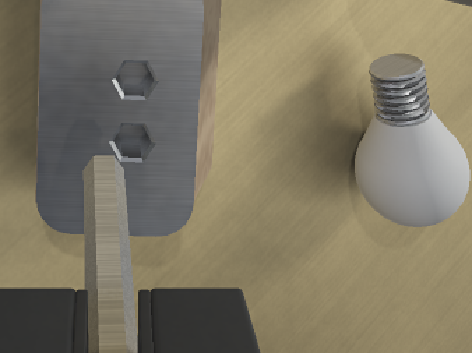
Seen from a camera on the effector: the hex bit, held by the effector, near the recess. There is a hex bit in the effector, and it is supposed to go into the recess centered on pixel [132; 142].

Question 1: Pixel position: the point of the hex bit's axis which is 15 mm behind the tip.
(107, 246)

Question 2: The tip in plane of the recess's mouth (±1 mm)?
no

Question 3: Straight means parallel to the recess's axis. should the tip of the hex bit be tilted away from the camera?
yes

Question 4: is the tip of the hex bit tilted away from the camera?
no

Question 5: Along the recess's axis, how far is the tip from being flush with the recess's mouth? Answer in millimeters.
20 mm

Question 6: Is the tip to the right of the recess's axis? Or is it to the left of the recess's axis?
left

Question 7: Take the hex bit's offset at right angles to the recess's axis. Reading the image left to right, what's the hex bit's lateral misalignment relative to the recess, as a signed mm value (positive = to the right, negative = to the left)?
-5 mm

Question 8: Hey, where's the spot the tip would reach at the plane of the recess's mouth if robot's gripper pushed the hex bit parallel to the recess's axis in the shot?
(103, 121)

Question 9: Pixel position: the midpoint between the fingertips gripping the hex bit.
(113, 342)

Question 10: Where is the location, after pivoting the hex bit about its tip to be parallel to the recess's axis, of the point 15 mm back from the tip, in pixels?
(103, 215)

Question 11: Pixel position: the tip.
(103, 168)

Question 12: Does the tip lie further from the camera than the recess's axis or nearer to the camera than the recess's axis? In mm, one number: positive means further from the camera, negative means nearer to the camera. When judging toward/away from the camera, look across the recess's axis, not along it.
-4

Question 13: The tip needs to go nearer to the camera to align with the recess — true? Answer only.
no

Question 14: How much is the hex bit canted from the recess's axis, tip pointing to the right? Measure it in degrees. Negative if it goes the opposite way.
-1

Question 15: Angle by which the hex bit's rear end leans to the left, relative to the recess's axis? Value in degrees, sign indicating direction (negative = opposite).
-1
